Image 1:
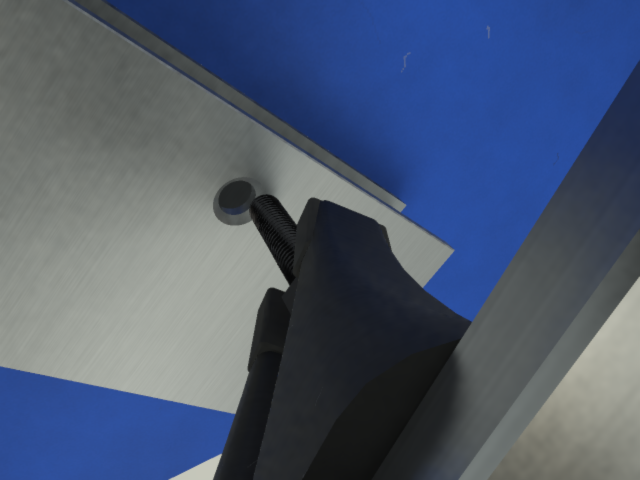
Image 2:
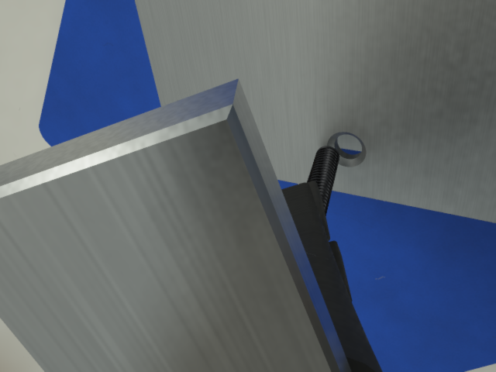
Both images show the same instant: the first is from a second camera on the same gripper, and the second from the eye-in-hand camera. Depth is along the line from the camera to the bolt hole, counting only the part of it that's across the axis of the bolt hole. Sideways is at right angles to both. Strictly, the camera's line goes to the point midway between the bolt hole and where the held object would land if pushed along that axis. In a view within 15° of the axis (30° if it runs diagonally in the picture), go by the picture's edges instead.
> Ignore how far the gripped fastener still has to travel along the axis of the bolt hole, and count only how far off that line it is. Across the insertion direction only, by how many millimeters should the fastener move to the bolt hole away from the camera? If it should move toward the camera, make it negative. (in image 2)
-4.2 mm

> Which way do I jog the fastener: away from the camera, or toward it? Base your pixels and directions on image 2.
toward

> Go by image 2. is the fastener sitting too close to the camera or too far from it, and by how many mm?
too far from the camera, 4.2 mm

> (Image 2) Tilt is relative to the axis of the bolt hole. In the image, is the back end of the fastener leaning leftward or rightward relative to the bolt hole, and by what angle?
Rightward, 11°

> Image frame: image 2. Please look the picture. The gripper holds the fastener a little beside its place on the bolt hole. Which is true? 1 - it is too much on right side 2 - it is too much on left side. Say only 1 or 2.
2

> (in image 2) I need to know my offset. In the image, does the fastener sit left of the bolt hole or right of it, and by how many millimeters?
Left of it, 3.9 mm
